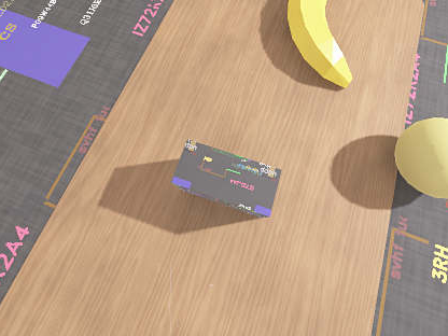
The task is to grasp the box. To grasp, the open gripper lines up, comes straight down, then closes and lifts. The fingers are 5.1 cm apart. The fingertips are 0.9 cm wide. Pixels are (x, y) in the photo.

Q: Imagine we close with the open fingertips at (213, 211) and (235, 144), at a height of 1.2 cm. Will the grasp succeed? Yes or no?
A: Yes
